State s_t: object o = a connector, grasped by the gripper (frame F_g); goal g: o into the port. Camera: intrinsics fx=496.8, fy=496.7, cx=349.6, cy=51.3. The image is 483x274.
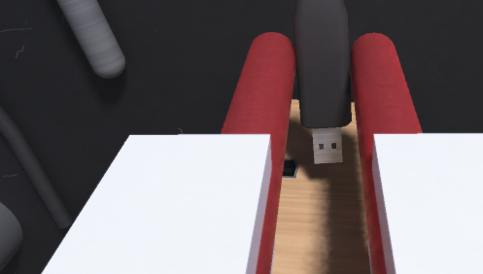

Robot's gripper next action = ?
Tilt the connector's rear end 3 degrees right and 5 degrees closer to the camera, pivoting on its tip. Turn it 6 degrees clockwise, as seen from its rear end. Shift the connector 14 mm left and 8 mm farther from the camera. Then guide it straight in.
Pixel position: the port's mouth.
(282, 167)
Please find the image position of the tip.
(328, 156)
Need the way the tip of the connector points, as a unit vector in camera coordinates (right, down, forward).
[0.04, 0.94, 0.34]
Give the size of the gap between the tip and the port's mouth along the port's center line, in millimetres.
10
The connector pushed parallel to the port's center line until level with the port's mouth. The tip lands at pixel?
(328, 183)
